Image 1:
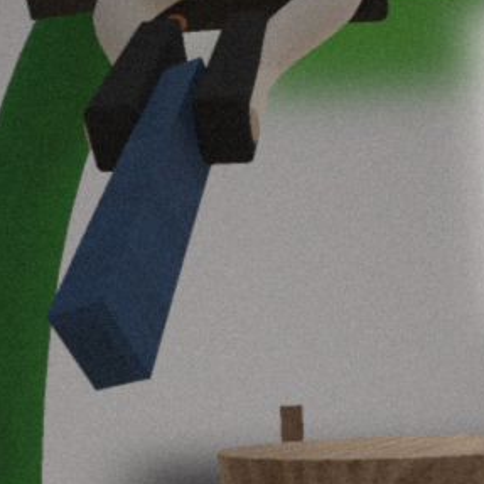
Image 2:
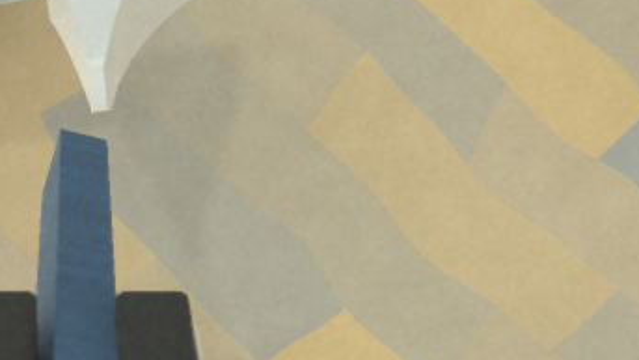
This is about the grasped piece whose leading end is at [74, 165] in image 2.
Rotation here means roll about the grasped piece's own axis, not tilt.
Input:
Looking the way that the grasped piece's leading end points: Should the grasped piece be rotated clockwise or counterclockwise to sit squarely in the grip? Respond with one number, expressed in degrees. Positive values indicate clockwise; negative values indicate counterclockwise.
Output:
-15
